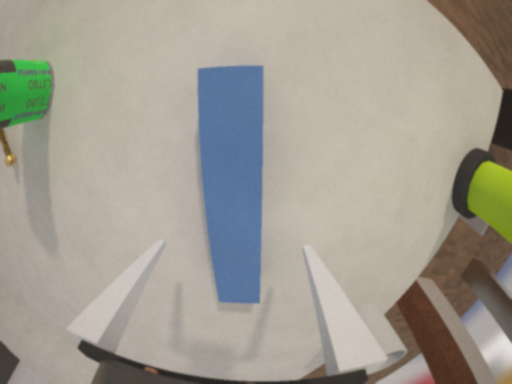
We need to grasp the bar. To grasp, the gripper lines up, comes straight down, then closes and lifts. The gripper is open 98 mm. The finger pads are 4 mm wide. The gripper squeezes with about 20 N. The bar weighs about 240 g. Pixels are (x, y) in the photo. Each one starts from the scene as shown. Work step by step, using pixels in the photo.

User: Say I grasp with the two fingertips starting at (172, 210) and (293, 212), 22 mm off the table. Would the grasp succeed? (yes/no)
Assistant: Way in: clear.
The fingers overlap it by 8 mm from their tips.
Width at the pads: 42 mm
Once gripped, the pads press on it head-on.
Weight: about 240 g
Center of mass: (235, 206), 2 mm horizontally from the middle of where it's gripped
The pads can hold that.
Answer: yes

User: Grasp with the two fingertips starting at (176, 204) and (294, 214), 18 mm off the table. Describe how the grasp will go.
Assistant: Way in: clear.
The fingers overlap it by 12 mm from their tips.
Width at the pads: 42 mm
Once gripped, the pads press on it about 5° from head-on.
Weight: about 240 g
Center of mass: (235, 206), 2 mm horizontally from the middle of where it's gripped
The pads can hold that.
Answer: It's held firmly, and lifts cleanly.

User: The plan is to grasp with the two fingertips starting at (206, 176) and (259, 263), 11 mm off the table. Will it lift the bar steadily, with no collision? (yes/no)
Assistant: Way in: a finger hits the bar at (260, 276).
Answer: no
